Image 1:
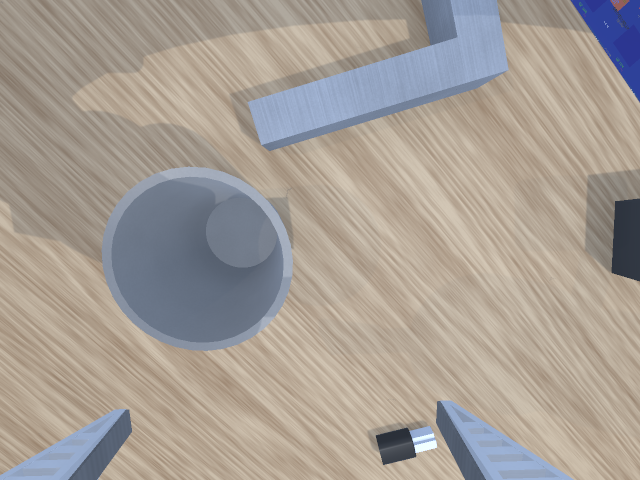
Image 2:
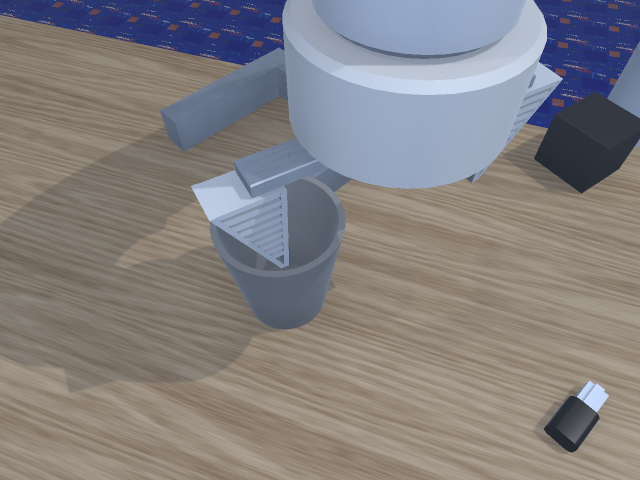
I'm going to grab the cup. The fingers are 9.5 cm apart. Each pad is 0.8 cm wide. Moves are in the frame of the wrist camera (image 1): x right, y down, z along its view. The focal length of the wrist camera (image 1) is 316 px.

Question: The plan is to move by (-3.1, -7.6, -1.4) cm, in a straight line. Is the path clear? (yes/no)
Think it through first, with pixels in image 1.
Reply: Path of the gripper's tip: (285, 416) to (161, 160)
Height above the table: 10.6 cm to 10.6 cm
Nothing is in the way.
Answer: yes

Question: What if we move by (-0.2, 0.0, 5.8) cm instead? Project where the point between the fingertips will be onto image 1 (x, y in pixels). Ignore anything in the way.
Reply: (294, 350)

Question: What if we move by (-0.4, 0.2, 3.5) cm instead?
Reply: (285, 373)

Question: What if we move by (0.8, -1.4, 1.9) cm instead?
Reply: (312, 349)

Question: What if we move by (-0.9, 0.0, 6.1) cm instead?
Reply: (280, 348)
